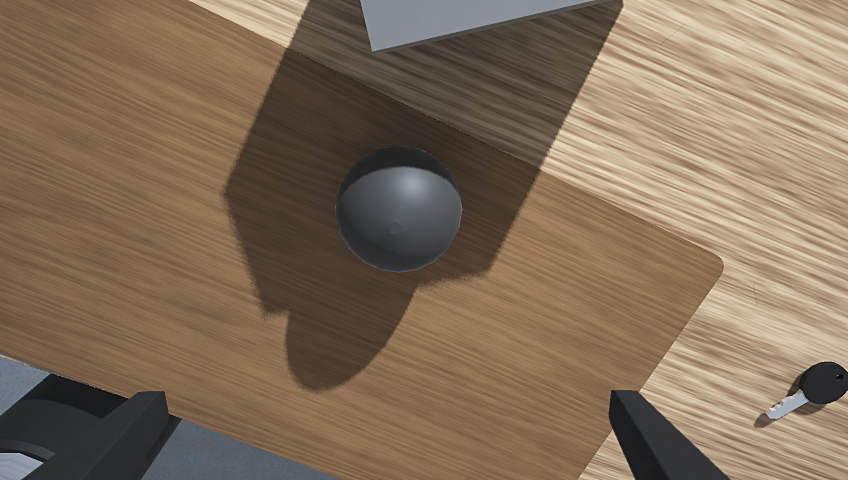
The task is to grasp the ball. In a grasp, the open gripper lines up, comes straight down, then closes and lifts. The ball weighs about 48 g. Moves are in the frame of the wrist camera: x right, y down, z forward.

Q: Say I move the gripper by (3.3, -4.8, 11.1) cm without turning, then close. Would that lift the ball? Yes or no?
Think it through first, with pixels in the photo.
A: Open fingertips: (371, 209) and (598, 207)
Their height above the table: 3.1 cm
Way in: a finger hits the ball at (365, 226).
Answer: No

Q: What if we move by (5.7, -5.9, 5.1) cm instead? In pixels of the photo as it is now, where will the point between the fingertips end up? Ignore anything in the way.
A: (584, 160)

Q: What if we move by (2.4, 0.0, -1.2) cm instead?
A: (506, 422)

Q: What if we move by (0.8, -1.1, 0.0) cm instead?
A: (426, 354)

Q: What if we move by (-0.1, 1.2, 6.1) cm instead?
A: (396, 384)

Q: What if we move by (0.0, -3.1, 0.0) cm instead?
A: (386, 259)

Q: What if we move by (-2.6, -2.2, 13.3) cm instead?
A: (350, 268)

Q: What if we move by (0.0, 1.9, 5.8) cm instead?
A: (399, 408)

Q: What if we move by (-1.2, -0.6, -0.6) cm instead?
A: (325, 381)
